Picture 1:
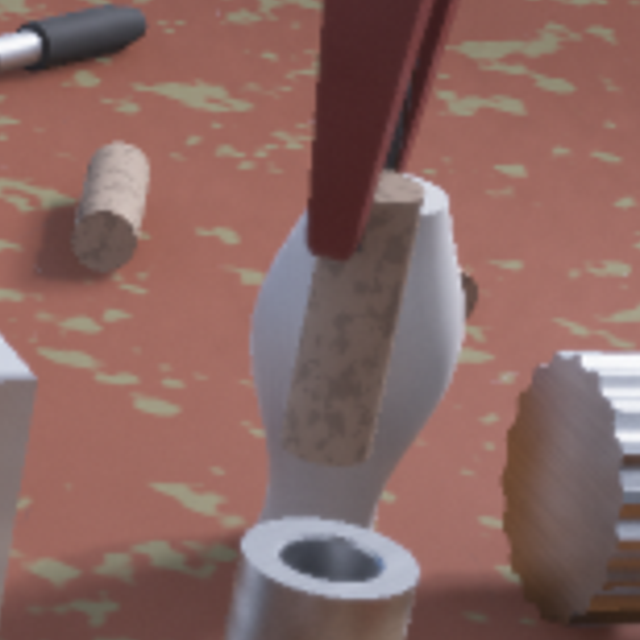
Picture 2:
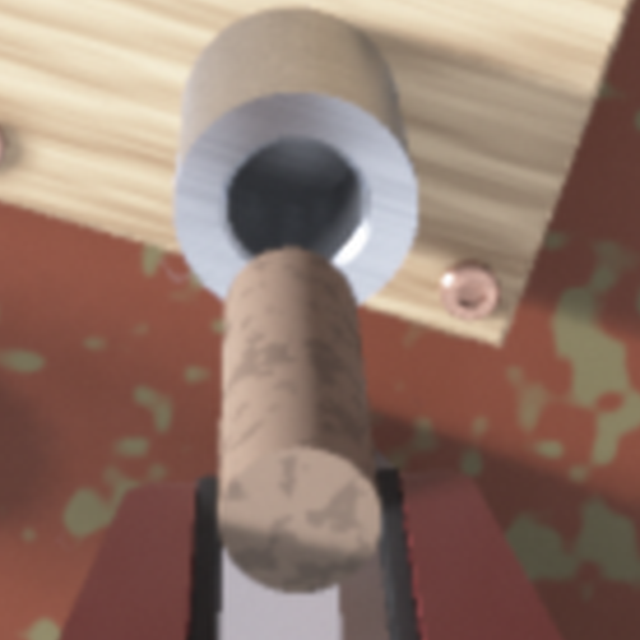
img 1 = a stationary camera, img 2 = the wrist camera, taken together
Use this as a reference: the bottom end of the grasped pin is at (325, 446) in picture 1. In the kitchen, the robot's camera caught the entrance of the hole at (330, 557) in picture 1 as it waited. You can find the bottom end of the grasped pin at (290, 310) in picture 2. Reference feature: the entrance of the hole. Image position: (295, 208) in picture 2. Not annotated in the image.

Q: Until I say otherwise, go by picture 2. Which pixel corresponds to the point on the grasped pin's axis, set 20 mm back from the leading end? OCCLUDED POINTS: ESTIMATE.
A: (295, 426)
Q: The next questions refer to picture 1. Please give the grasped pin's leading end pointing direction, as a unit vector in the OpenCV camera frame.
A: [-0.10, 0.86, 0.50]
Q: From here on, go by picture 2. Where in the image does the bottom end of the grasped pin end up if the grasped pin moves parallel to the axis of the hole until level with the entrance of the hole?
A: (288, 245)
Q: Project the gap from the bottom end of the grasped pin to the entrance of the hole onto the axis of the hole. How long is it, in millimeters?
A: 14 mm
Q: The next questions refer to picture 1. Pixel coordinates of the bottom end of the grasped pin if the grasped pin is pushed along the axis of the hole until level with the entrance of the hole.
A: (304, 548)
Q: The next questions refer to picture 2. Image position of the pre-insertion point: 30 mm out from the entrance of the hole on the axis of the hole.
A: (303, 361)
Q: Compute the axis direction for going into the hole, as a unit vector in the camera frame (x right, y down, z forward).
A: [-0.01, -0.27, 0.96]
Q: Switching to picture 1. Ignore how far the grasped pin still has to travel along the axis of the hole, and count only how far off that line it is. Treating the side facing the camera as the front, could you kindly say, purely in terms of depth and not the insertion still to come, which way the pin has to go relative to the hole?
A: Toward the front
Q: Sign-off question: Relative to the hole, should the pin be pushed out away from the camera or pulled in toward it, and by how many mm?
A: In toward the camera, 1 mm
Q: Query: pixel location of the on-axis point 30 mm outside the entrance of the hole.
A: (378, 328)
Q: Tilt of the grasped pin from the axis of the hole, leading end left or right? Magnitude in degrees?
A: 0 degrees
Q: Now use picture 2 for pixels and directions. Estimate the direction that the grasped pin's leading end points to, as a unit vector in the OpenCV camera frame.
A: [-0.01, -0.27, 0.96]
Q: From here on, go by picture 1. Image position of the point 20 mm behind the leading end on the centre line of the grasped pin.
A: (356, 291)
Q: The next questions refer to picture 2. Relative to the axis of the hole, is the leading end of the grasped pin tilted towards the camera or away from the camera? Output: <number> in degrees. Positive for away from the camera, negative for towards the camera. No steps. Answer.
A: 0
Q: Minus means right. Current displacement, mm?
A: 1 mm
